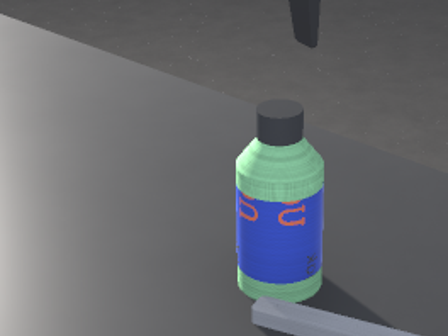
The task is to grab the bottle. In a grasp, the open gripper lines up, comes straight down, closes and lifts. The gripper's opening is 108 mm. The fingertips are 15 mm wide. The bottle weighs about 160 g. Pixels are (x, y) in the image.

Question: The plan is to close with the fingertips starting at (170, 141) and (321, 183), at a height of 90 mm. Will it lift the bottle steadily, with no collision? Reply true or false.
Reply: false
